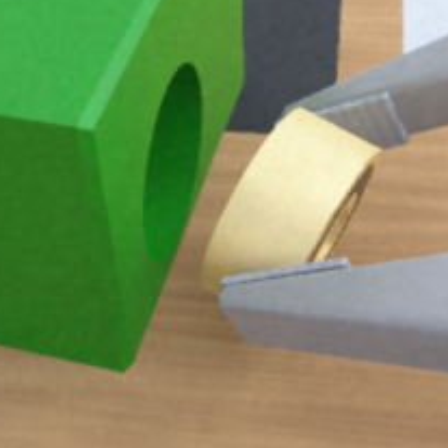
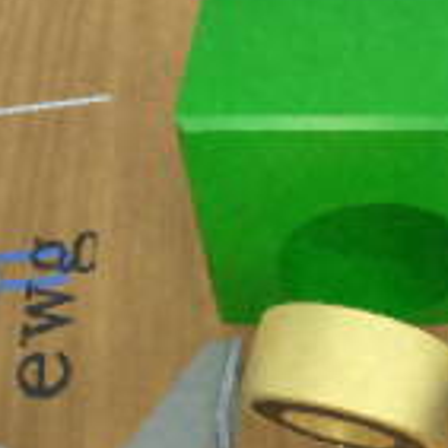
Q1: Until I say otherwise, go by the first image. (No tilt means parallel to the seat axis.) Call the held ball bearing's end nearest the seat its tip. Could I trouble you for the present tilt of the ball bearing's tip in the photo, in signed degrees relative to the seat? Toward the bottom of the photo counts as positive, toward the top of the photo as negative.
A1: -18.8°
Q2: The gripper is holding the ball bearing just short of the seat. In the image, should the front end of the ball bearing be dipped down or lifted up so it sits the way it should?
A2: down
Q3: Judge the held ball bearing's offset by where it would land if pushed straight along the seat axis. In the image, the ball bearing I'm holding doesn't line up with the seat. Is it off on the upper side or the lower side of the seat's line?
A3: lower
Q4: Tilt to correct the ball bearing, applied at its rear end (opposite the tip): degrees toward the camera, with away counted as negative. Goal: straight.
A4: -2.0°
